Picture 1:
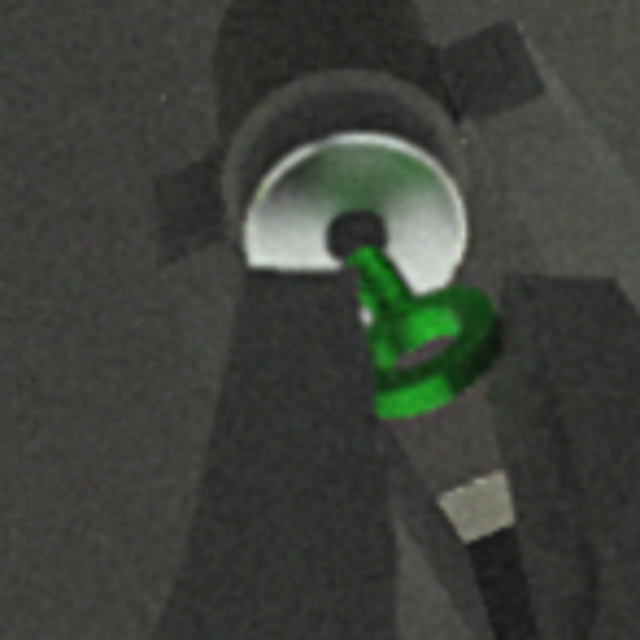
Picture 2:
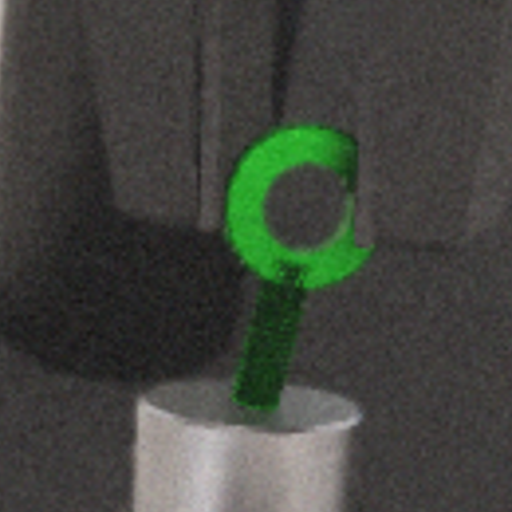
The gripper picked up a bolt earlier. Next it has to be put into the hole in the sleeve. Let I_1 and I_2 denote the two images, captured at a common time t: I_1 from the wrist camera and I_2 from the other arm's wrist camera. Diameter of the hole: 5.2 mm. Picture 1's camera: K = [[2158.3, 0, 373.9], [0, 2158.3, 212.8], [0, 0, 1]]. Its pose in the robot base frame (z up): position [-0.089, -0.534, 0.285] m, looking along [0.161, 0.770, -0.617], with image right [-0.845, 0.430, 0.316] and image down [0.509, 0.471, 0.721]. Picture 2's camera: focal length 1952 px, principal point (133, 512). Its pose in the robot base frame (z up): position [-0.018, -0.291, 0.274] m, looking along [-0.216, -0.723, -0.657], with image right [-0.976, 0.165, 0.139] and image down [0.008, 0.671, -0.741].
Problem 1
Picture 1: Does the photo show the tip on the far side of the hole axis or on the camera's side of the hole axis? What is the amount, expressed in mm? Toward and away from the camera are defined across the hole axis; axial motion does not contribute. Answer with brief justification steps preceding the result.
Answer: Picture 1: tip at (369, 268), hole at (356, 237)
Picture 2: tip at (254, 404), hole at (250, 402)
Let g be the gap along the axis, d the offset away from picture 1's camera, and s the offset to the right in picture 1
s ≈ 0.5 mm
In picture 1 it looks 2.6 mm out along the axis: 0.46 g + 0.89 d = 2.6
In picture 2 it looks -0.1 mm out along the axis: 0.98 g - 0.21 d - 0.02 s = -0.1
Solving: g = 0.5 mm, d = 2.7 mm
Answer: Far side, 2.7 mm

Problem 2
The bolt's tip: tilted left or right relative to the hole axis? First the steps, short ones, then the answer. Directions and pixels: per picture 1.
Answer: Tip at (369, 268)
20 mm back along its center line: (441, 379)
If it were straight, that would be at (395, 400)
The difference has a component of 49.4 px right
At about 14.24 px/mm, that's 49.4 / 14.24 = 3.5 mm
Its rear end leans asin(3.5 / 20) = 10° that way, so its tip points left
Answer: Left

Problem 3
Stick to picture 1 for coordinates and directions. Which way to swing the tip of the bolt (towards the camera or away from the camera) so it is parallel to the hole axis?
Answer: Towards
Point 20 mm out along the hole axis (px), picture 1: (381, 366)
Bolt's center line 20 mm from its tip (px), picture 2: (320, 143)
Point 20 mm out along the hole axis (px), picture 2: (269, 140)
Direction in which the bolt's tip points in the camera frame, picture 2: [-0.23, 0.94, 0.26]
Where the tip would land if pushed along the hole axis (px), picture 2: (253, 410)
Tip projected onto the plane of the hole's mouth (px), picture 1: (368, 265)

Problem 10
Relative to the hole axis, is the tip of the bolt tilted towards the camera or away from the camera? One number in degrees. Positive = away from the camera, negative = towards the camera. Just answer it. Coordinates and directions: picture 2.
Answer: -1
